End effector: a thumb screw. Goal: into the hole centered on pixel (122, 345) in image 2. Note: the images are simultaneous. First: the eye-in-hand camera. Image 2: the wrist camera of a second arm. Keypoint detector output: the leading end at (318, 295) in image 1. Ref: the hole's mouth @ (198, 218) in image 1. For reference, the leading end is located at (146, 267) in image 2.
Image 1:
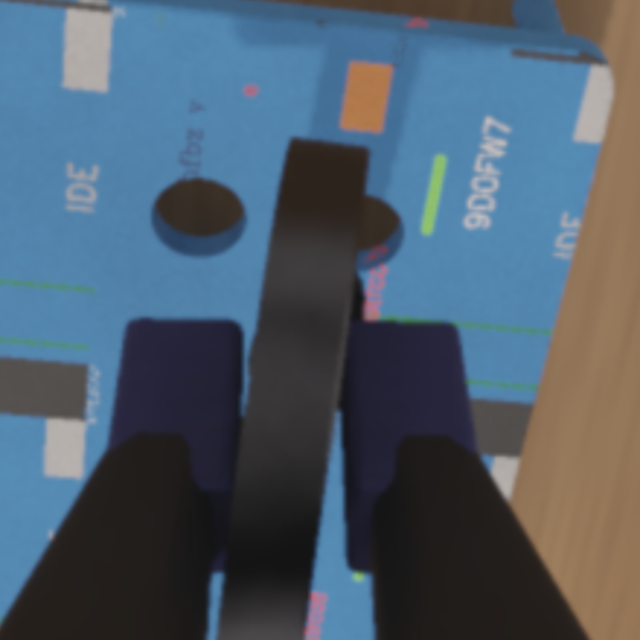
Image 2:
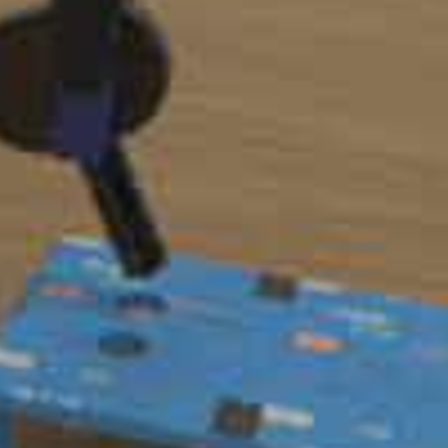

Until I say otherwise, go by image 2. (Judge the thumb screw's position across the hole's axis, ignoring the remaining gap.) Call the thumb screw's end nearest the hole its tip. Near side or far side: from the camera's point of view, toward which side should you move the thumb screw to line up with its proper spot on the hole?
Near side

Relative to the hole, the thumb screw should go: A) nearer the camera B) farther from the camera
A

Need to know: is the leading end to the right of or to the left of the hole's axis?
right

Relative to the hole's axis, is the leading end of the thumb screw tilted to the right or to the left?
right

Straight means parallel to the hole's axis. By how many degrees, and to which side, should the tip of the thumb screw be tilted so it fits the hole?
25° to the left

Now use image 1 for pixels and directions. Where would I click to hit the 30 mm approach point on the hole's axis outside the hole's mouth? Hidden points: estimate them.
(181, 398)

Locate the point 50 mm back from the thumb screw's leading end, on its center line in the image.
(290, 431)

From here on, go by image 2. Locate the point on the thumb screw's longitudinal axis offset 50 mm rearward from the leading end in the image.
(55, 48)

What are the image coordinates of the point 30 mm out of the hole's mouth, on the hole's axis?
(137, 208)

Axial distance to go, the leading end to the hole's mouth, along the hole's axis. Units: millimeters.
11 mm

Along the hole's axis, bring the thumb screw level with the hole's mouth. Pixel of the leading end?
(141, 314)

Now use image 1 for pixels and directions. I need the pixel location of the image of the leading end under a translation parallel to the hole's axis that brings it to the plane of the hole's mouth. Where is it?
(317, 236)
